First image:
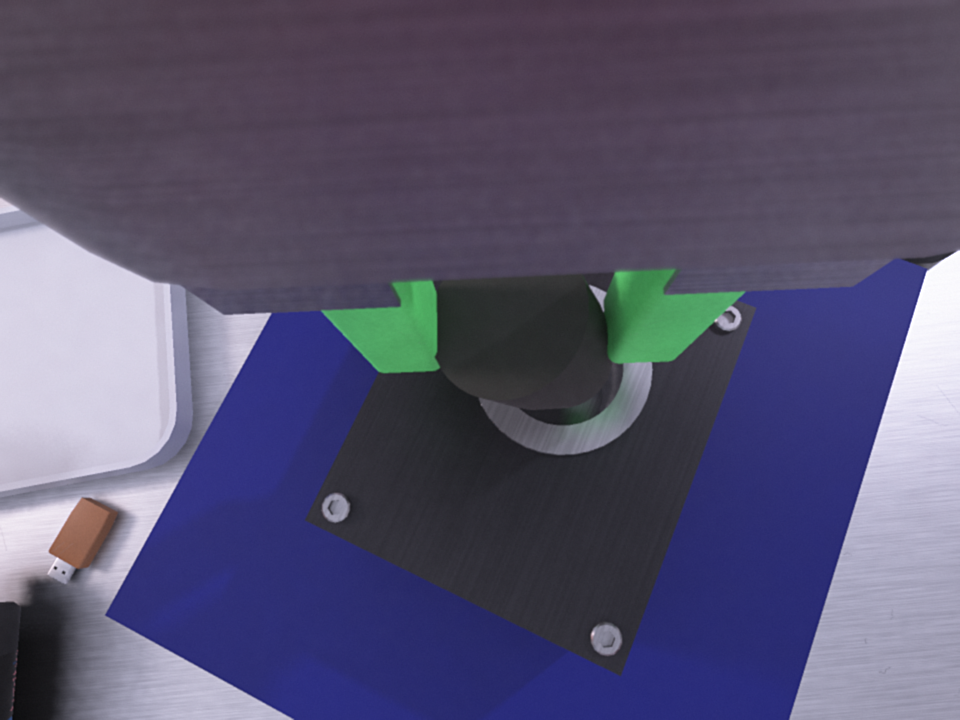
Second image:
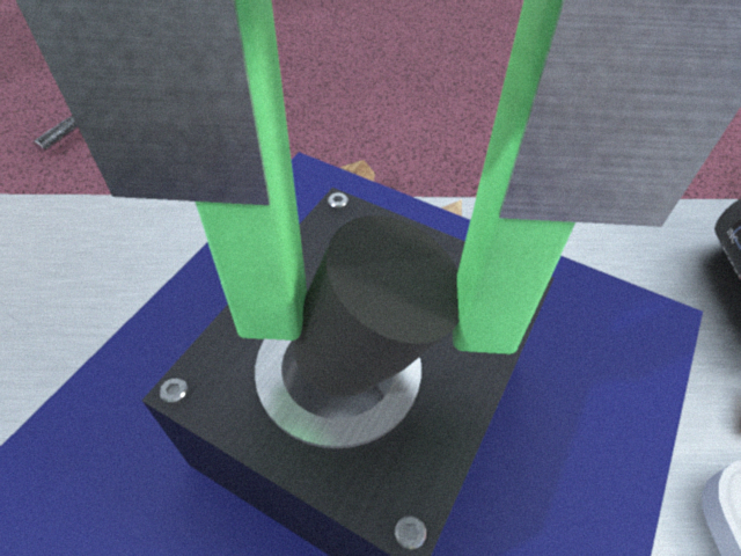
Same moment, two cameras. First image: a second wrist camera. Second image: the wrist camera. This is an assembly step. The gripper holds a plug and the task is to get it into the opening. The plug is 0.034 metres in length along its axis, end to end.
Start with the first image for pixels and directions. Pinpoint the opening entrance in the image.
[561, 364]

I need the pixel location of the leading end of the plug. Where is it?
[562, 358]

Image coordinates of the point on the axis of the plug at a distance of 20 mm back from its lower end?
[531, 335]

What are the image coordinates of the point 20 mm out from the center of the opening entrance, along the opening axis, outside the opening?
[569, 340]

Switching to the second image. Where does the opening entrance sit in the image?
[338, 364]

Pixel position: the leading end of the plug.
[338, 353]

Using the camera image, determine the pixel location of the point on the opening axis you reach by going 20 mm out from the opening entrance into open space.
[336, 320]

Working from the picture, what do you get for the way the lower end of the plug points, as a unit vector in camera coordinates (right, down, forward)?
[-0.38, 0.55, 0.75]

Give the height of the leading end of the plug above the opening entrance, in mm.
6

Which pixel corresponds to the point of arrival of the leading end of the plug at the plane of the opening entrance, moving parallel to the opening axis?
[339, 364]

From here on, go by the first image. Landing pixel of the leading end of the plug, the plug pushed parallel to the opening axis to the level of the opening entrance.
[560, 364]

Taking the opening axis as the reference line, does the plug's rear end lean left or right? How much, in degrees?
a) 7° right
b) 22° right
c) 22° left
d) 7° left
c

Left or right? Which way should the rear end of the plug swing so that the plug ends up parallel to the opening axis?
right

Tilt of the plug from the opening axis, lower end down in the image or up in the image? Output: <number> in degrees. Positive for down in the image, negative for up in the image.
0

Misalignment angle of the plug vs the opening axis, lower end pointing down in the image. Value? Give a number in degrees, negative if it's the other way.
0

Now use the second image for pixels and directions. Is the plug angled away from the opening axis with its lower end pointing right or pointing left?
left
